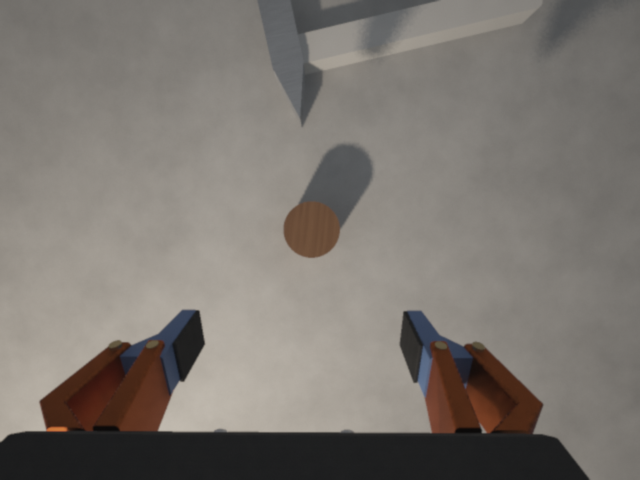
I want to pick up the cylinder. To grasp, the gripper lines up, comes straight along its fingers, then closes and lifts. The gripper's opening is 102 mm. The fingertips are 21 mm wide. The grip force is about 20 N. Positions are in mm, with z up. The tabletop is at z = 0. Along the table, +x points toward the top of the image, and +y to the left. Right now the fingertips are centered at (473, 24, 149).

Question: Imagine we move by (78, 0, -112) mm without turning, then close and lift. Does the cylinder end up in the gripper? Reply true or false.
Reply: false
